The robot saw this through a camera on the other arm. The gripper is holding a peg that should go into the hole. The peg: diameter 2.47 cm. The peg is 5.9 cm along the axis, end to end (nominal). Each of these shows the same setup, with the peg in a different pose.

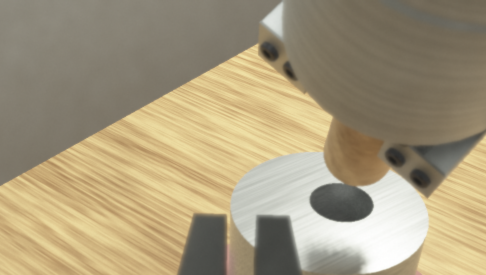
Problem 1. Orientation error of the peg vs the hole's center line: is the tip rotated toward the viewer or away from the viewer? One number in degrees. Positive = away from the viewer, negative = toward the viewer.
34
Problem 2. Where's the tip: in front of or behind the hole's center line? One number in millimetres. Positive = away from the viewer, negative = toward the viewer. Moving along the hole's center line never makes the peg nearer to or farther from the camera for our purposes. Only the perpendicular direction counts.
-6
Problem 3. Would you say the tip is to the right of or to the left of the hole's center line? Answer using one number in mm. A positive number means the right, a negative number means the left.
3
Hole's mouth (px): (341, 202)

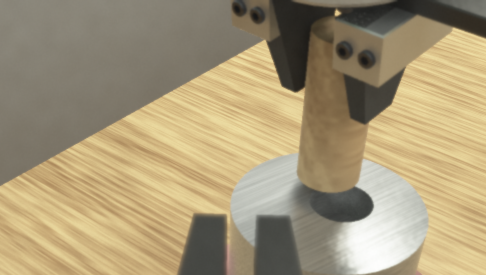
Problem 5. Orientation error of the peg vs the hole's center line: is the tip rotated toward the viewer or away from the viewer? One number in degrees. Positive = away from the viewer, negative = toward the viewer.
0
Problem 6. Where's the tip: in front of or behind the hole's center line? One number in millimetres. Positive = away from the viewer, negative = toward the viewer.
9
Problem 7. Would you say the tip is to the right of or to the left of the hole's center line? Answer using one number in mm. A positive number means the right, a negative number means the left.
-7
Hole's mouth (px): (341, 202)

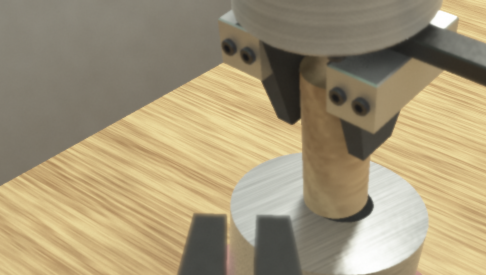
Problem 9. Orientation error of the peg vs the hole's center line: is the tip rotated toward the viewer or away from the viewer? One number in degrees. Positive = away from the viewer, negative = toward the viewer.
9
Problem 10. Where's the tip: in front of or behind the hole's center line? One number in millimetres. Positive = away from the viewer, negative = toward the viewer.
1
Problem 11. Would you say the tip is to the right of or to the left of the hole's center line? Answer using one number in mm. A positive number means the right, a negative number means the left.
-3
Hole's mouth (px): (341, 202)

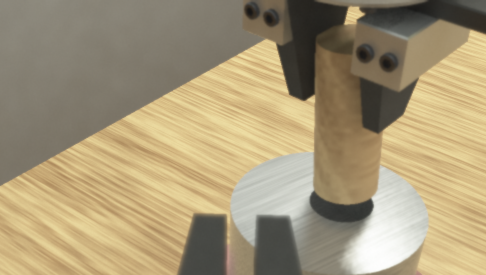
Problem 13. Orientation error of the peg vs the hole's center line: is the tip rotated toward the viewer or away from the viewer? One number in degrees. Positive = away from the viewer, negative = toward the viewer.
-1
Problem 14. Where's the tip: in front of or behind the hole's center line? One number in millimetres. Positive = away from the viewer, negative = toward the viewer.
3
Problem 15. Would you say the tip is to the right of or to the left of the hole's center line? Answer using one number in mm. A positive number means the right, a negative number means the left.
0
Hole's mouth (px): (341, 202)
